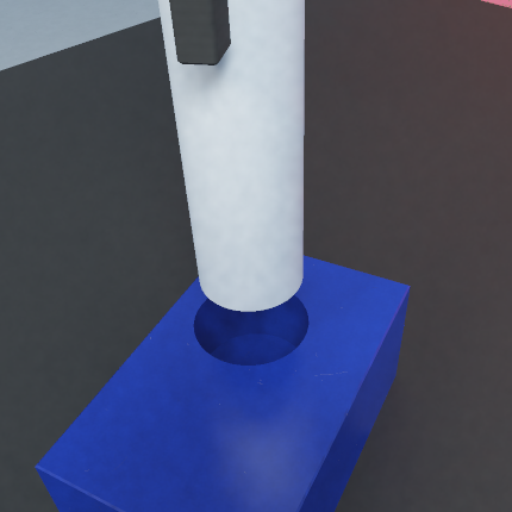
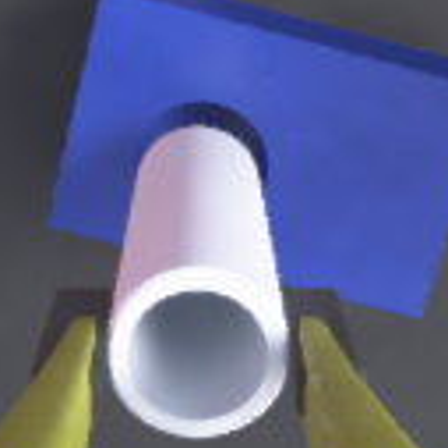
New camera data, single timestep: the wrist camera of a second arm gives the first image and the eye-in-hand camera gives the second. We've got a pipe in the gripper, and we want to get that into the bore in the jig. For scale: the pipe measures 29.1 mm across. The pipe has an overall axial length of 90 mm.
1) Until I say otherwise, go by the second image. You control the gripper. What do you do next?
It's lined up and straight, so guide it straight in.
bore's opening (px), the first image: (250, 321)
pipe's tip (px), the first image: (251, 274)
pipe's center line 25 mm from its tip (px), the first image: (245, 201)
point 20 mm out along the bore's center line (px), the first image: (246, 271)
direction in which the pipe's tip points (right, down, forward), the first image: [0.06, 0.73, 0.68]
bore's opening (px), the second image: (200, 168)
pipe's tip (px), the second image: (197, 186)
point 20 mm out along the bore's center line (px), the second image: (201, 192)
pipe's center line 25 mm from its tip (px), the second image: (197, 220)
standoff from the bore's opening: 18 mm
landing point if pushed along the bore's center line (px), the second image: (197, 164)
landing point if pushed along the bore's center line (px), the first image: (254, 319)

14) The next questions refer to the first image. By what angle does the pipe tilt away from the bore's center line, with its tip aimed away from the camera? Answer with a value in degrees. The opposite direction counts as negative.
0
